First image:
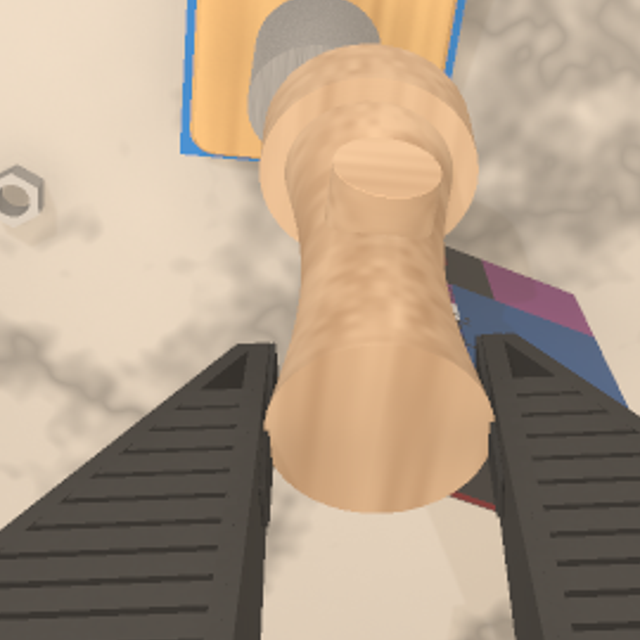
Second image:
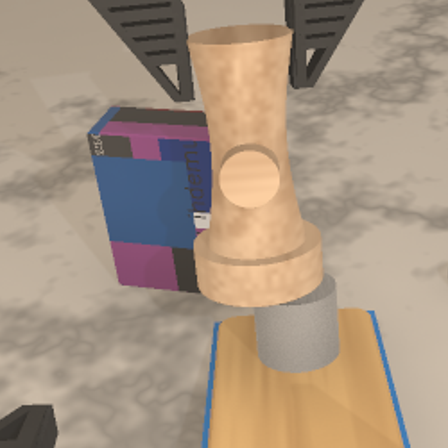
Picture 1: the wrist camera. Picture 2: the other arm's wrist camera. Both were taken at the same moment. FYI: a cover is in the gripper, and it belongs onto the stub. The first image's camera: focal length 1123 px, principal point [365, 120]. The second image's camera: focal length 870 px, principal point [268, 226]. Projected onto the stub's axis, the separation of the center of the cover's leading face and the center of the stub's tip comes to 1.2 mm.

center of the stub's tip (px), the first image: [316, 107]
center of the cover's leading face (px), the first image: [367, 136]
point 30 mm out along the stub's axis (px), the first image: [313, 212]
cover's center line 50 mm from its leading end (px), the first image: [375, 336]
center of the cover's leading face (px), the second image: [260, 278]
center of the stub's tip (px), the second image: [293, 286]
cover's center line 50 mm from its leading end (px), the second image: [244, 100]
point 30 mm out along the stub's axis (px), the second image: [285, 181]
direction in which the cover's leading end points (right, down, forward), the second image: [0.08, 0.92, 0.38]
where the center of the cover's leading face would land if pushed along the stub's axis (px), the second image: [260, 282]
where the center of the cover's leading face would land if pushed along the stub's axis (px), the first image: [367, 132]
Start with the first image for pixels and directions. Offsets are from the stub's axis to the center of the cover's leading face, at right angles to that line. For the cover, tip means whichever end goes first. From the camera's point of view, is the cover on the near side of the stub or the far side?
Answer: The far side.
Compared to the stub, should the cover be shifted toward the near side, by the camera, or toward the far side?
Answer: Toward the near side, 4.9 mm.
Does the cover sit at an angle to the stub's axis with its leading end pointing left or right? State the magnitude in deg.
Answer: right, 0.1 degrees
